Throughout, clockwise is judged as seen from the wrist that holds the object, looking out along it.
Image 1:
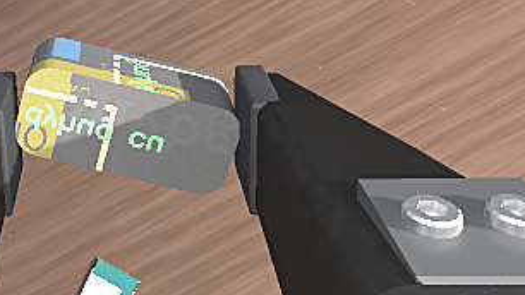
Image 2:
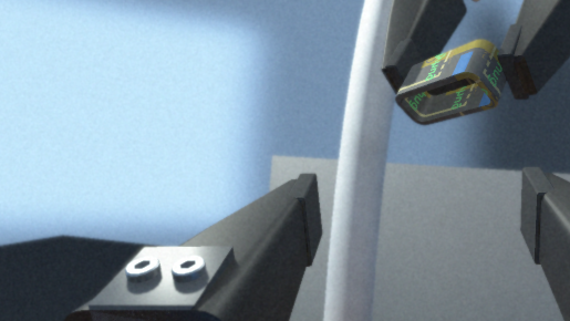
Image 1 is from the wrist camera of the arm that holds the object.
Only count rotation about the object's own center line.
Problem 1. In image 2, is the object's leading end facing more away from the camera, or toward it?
toward
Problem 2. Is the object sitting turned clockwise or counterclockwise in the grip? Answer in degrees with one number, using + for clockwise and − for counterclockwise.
16.0
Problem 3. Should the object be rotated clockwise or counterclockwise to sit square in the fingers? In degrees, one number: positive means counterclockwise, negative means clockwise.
16.0
